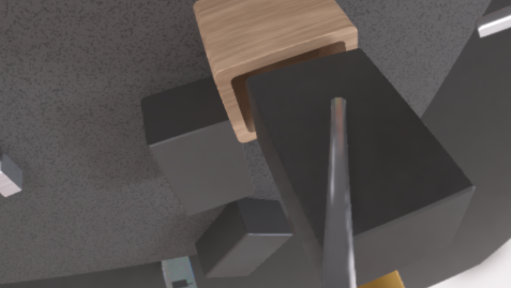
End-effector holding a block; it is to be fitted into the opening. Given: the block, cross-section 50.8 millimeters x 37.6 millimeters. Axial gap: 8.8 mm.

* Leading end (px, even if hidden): (307, 95)
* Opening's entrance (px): (293, 88)
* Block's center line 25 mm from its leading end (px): (330, 133)
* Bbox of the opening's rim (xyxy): [229, 39, 347, 134]
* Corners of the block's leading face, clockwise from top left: (246, 77), (359, 47), (357, 109), (259, 140)
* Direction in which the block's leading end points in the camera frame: [-0.41, -0.66, 0.63]
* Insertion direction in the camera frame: [-0.41, -0.74, 0.54]
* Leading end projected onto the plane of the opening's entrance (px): (300, 81)
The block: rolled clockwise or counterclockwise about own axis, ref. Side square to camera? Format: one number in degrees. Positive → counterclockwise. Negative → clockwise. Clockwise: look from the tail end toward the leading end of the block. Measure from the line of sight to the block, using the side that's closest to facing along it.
-20
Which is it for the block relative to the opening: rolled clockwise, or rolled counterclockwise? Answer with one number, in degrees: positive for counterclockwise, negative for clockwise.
-5
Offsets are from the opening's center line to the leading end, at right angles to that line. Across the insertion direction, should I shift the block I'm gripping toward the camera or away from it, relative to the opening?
I should shift it away from the camera.
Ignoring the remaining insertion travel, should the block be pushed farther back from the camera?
Yes.
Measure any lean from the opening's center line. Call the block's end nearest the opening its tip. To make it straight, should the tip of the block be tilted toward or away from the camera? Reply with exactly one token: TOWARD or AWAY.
TOWARD
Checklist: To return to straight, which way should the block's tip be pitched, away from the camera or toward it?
The tip should be pitched 6° toward the camera.
